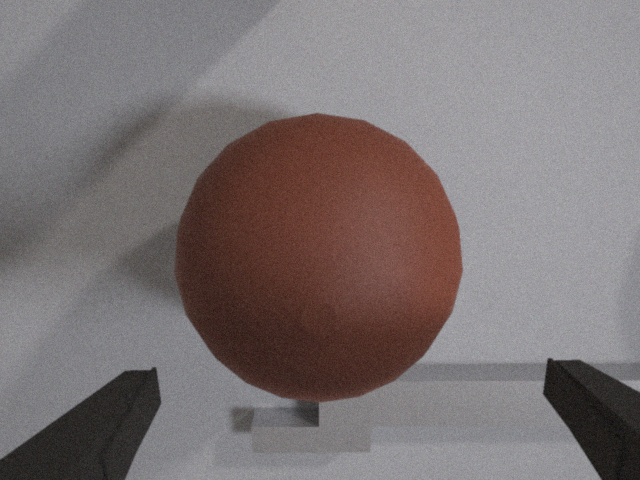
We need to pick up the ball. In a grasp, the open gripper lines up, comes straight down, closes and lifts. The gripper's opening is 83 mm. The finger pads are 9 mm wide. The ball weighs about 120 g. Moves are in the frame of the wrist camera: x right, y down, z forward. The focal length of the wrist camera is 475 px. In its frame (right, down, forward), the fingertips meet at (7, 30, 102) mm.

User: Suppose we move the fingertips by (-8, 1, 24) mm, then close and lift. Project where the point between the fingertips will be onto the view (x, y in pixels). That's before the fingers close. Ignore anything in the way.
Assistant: (315, 356)

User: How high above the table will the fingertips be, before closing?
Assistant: 44 mm

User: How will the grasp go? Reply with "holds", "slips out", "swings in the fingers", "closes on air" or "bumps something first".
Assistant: slips out

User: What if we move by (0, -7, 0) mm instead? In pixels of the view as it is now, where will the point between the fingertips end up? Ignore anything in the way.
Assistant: (351, 348)
